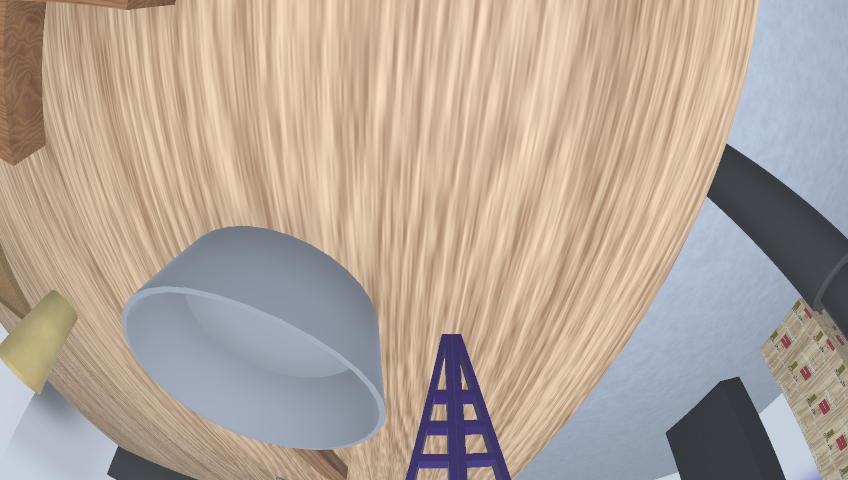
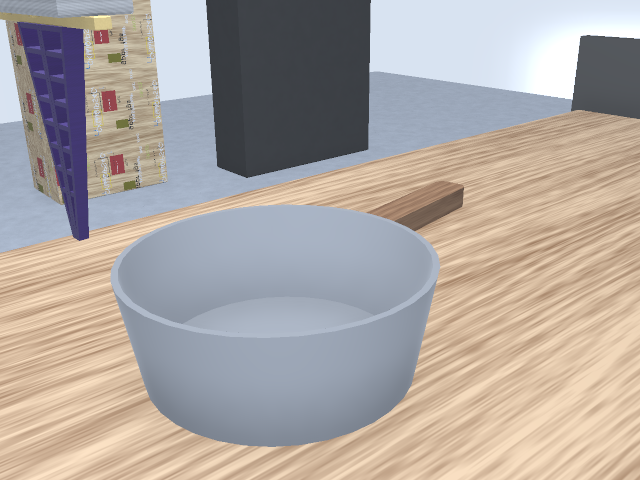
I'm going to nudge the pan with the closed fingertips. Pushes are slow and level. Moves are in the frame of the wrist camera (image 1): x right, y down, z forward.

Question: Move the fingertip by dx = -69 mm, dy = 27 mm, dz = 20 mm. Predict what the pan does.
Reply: It slides along with almost no turn.

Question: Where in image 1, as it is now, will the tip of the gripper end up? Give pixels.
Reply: (310, 374)

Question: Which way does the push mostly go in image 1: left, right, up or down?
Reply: left

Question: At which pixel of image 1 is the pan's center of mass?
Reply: (266, 345)

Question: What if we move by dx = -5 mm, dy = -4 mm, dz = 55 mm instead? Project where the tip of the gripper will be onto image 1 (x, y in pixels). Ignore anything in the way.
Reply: (434, 305)

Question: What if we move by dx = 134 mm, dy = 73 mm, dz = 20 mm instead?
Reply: (657, 424)

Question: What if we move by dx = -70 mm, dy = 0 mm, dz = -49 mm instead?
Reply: (236, 371)

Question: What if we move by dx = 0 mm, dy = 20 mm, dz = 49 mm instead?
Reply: (444, 348)

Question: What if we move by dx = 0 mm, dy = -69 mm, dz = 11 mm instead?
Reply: (449, 178)

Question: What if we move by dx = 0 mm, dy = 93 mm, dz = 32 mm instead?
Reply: (443, 469)

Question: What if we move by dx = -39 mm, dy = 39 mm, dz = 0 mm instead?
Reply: (362, 418)

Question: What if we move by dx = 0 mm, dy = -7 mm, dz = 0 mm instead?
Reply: (451, 321)
